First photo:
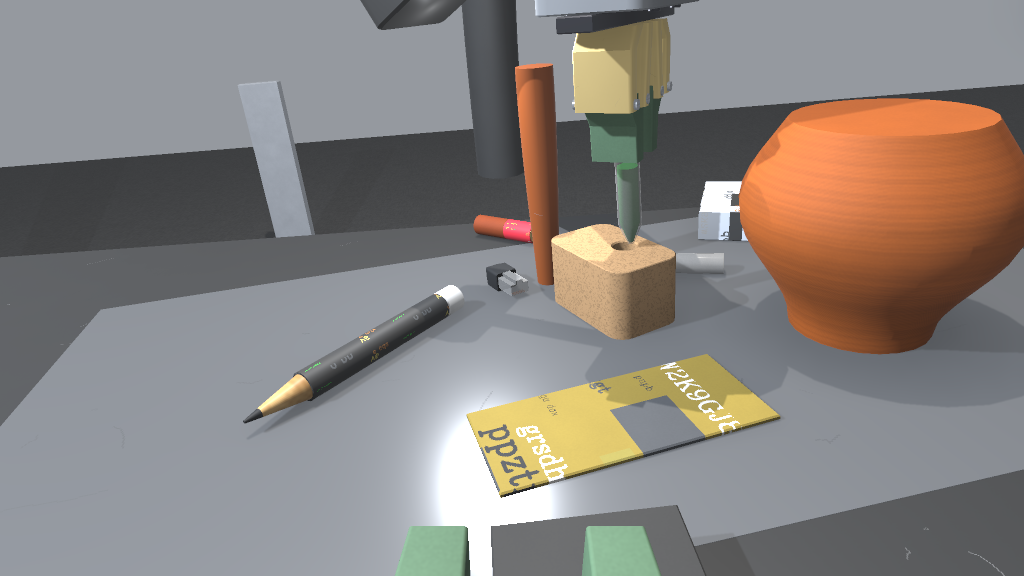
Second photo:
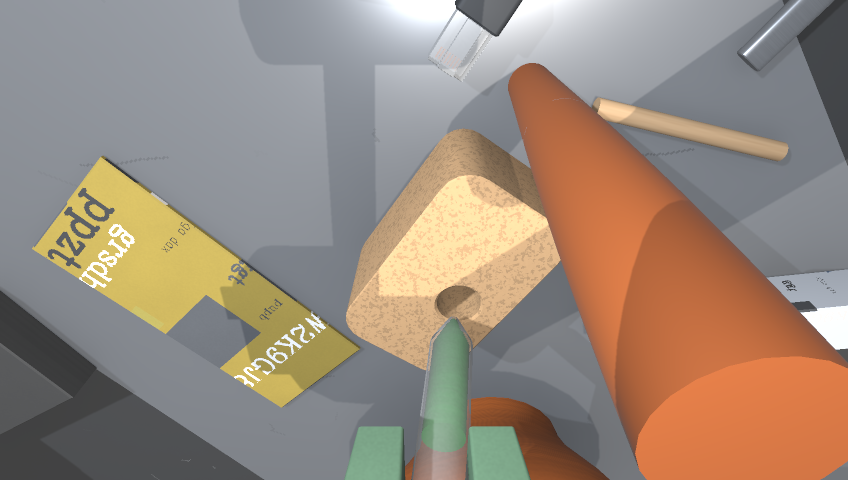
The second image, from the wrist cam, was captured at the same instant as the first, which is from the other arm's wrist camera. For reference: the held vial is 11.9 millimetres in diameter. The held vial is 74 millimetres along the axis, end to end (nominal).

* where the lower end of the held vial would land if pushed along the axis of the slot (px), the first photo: (631, 247)
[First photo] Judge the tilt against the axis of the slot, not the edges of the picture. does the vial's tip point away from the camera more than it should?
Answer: yes
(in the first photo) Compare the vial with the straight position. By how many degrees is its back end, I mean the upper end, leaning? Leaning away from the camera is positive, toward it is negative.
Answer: -4°
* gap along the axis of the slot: 2.4 mm
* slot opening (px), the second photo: (458, 305)
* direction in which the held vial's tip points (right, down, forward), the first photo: [0.13, 0.87, 0.48]
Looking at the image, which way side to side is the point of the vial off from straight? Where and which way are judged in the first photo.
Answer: Right
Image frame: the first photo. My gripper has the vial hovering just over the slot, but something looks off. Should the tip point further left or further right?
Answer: Further left.
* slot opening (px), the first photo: (624, 245)
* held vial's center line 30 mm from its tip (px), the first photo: (628, 188)
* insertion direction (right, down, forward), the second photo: [0.02, -0.52, 0.86]
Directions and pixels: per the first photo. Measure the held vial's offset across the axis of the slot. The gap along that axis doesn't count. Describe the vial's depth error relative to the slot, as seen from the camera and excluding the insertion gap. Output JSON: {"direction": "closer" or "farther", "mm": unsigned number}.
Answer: {"direction": "closer", "mm": 2.6}
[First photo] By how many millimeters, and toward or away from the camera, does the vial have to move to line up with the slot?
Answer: 2.6 mm away from the camera.
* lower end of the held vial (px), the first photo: (630, 242)
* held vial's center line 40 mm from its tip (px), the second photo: (443, 432)
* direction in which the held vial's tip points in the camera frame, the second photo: [0.10, -0.51, 0.86]
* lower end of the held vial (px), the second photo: (453, 320)
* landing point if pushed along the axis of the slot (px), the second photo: (453, 314)
